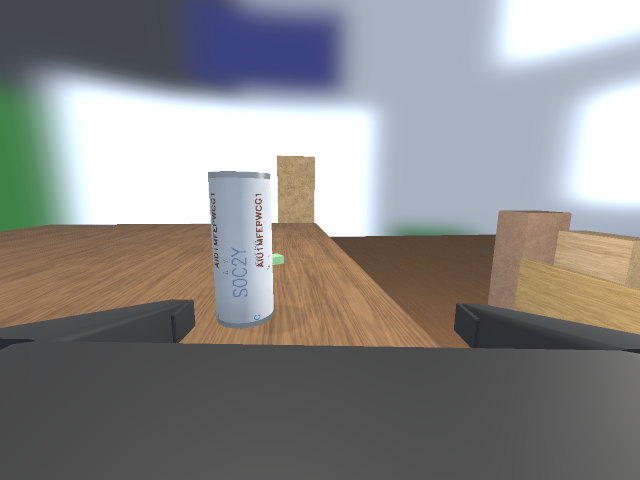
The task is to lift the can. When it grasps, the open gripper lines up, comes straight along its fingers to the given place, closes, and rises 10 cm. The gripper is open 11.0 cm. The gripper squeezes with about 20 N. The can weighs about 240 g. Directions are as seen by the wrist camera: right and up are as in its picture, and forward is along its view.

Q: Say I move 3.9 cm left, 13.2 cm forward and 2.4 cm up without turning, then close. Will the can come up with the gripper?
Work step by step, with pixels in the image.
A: Open fingertips: (218, 247) and (338, 249)
Their height above the table: 6.8 cm
Way in: a finger hits the can at (213, 256).
Answer: No.

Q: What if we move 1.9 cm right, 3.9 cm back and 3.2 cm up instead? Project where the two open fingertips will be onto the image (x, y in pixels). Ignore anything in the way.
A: (198, 236) and (590, 240)

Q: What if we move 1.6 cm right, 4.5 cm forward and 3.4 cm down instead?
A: (257, 349) and (444, 352)

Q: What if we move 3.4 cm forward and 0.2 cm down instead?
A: (222, 300) and (424, 302)

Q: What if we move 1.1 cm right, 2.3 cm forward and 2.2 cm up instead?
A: (236, 258) and (453, 260)
